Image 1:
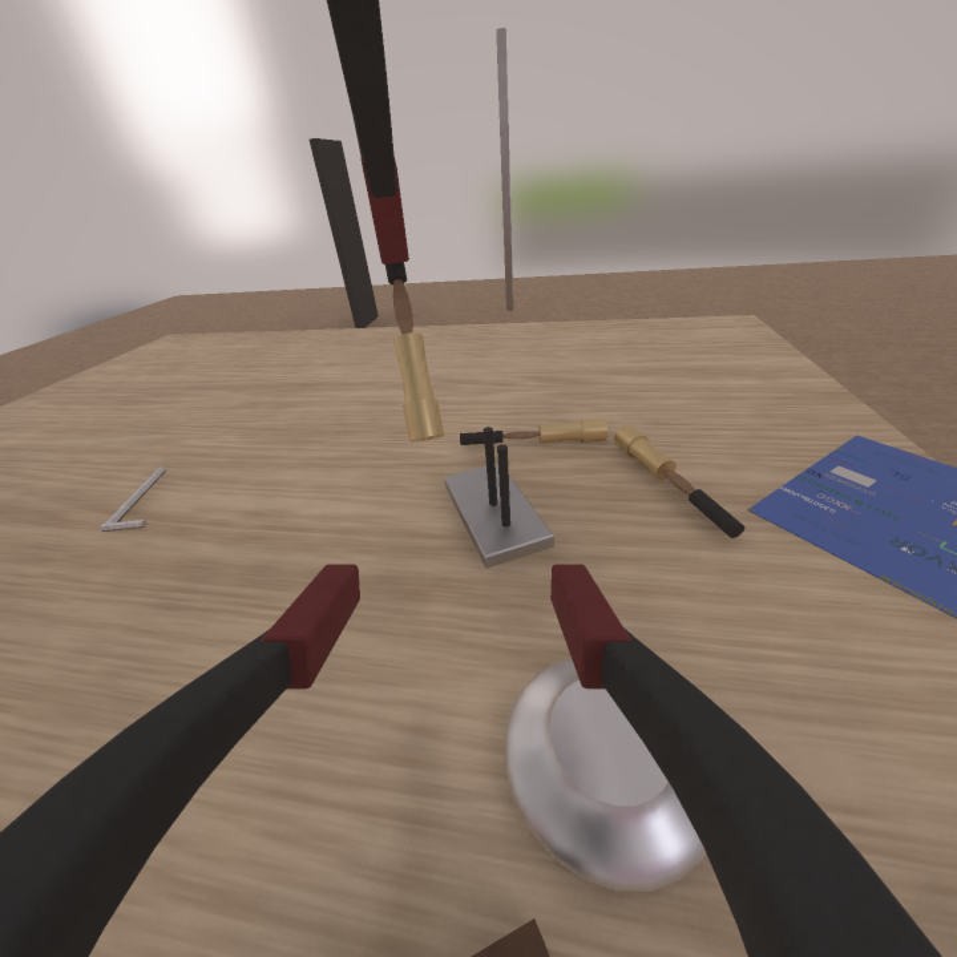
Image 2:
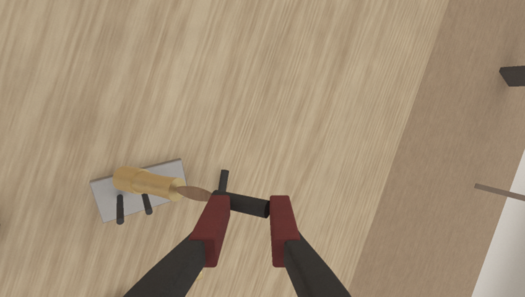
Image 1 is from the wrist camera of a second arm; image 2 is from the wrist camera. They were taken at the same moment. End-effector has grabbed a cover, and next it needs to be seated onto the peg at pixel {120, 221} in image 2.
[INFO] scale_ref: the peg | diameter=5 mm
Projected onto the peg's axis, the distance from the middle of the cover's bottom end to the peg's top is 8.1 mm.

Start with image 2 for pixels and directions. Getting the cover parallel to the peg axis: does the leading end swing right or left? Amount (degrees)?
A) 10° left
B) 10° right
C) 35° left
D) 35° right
D

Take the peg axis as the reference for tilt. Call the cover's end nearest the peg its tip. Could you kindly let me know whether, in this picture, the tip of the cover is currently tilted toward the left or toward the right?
The tip is tilted toward the left.

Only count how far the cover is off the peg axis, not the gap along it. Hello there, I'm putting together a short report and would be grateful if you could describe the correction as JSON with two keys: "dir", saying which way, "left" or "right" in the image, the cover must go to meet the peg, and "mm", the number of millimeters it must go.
{"dir": "left", "mm": 3.2}

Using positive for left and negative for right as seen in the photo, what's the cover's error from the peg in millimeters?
-3.2 mm

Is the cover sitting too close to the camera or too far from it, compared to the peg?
Too close

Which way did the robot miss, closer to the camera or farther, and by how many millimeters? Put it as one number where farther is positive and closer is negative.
-35.0 mm
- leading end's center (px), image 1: (426, 439)
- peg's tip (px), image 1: (502, 447)
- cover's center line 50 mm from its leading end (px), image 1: (407, 333)
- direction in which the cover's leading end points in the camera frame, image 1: [0.18, 0.98, 0.03]
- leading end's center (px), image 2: (123, 177)
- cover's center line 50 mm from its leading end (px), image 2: (180, 190)
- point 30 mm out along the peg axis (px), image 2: (120, 243)
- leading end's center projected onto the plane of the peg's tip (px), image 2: (123, 174)
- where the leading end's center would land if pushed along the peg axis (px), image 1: (429, 453)
